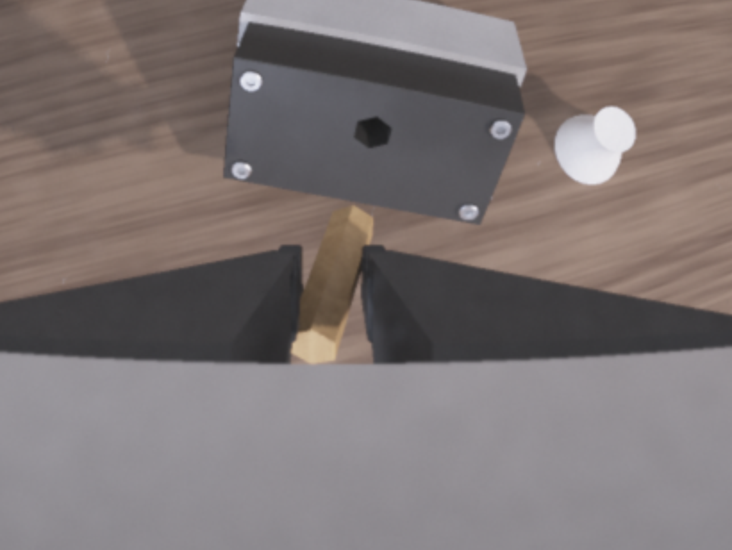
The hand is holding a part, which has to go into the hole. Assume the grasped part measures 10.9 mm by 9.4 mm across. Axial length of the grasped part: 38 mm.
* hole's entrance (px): [372, 132]
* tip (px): [352, 222]
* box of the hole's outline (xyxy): [354, 116, 391, 148]
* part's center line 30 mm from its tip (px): [321, 317]
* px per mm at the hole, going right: 3.7
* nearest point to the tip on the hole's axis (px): [365, 225]
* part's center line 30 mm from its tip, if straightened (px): [342, 323]
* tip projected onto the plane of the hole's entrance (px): [362, 130]
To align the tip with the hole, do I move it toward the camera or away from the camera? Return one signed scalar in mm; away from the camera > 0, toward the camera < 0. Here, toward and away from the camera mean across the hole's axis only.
0.4
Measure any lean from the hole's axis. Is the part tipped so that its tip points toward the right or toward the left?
Its tip points toward the right.
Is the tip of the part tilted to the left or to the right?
The tip is tilted to the right.
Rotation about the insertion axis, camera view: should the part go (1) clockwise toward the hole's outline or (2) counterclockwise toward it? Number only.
1
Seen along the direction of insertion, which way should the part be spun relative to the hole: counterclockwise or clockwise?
It should be spun clockwise.
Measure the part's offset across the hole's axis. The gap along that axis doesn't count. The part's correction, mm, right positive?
2.9 mm
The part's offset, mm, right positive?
-2.9 mm
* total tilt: 9°
